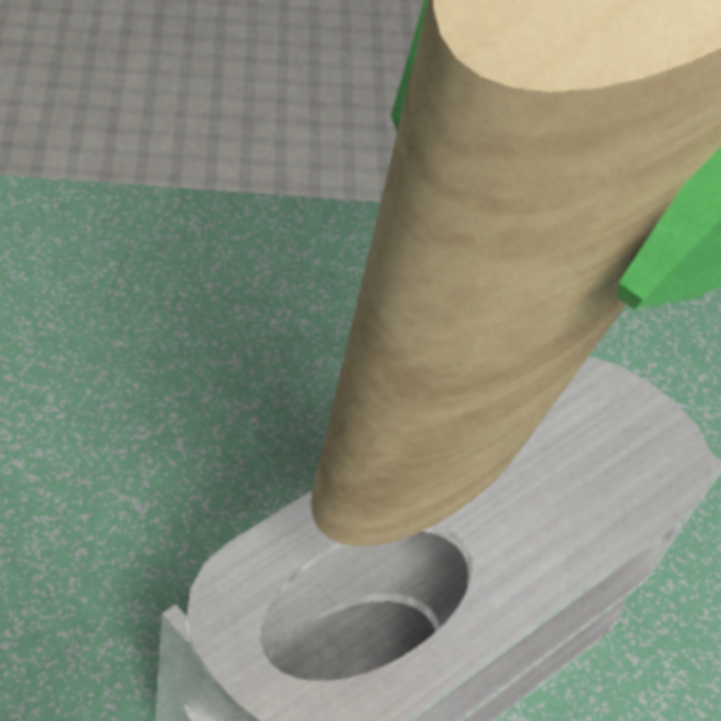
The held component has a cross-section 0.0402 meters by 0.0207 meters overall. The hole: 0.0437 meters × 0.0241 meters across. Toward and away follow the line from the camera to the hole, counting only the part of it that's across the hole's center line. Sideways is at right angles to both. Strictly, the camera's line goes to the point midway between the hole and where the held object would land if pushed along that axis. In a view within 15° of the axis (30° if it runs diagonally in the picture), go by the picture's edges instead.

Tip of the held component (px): (426, 447)
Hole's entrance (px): (368, 597)
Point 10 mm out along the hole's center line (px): (380, 563)
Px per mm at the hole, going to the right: 6.0
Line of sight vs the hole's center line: 36 degrees
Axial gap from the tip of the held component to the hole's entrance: 33.4 mm
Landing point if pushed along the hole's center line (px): (381, 579)
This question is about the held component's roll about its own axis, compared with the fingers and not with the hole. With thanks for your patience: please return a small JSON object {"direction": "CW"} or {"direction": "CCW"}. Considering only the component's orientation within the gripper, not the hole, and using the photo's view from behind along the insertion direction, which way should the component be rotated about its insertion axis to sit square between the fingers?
{"direction": "CCW"}
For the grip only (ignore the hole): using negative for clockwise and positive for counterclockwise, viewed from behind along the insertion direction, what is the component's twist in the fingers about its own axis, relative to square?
-2°
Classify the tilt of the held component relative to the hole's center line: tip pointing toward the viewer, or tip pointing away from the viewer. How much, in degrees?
Away, 22 degrees
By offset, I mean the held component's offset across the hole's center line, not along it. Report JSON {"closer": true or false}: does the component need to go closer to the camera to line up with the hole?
{"closer": true}
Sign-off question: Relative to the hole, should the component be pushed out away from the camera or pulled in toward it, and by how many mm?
In toward the camera, 4.6 mm
